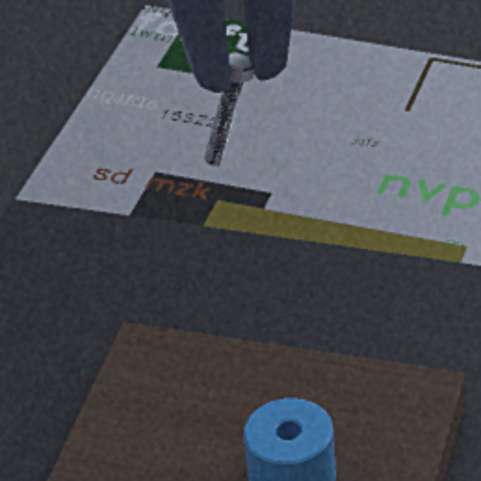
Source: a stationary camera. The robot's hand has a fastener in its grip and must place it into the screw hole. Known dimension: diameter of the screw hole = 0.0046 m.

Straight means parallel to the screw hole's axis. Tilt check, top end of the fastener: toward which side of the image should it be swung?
Left
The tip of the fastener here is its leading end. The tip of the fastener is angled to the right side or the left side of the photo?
It is angled to the left side.
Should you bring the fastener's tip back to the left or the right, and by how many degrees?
The right, 18°
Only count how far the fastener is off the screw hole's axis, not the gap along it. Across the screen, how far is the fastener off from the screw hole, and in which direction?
8.1 mm to the left
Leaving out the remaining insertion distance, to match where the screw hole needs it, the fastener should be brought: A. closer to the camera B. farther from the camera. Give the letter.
A
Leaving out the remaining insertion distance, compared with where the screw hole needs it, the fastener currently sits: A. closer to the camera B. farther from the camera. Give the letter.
B
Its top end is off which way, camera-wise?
Away from the camera.
